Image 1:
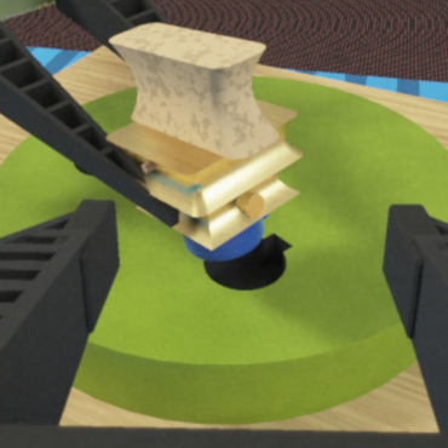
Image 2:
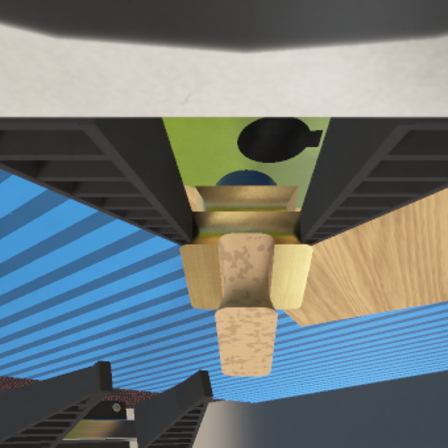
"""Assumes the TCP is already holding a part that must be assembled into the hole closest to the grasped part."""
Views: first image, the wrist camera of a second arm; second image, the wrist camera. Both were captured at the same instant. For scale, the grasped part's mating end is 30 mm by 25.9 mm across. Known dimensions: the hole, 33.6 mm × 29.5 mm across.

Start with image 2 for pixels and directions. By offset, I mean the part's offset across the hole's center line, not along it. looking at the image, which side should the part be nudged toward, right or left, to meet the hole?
right

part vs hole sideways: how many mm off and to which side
13.0 mm, left

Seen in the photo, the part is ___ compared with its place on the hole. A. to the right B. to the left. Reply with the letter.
B

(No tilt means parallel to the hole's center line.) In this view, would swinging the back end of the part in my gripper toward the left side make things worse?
Yes

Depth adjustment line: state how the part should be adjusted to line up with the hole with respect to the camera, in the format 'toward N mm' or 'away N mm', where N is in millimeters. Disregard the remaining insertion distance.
toward 3.0 mm

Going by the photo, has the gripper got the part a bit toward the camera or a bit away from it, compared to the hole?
A bit away from the camera, 3.0 mm.

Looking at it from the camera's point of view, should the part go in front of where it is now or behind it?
front

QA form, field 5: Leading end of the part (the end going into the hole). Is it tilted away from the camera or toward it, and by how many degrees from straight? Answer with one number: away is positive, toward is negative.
10°

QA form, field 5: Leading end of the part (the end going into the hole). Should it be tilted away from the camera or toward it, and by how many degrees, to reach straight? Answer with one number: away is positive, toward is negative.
-10°

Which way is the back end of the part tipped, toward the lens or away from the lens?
Toward the lens
